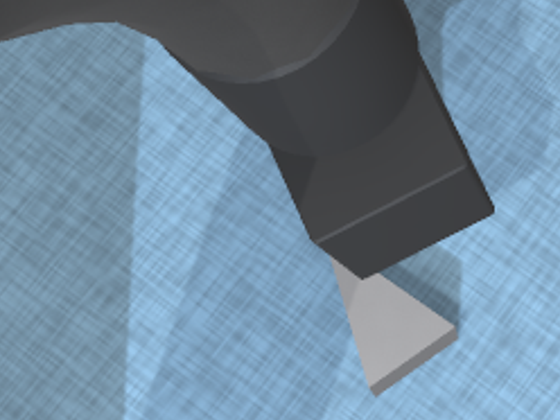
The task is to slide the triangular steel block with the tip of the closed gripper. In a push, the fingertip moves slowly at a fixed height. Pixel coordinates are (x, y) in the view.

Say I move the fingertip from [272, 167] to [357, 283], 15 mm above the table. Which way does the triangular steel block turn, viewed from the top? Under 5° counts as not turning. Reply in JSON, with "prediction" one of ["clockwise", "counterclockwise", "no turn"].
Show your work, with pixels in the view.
In the view, it goes mostly down.
The center of mass is at [385, 322].
The push's line passes through the center of mass.
Pushing down, through the center of mass, slides it with almost no turn.
Answer: {"prediction": "no turn"}
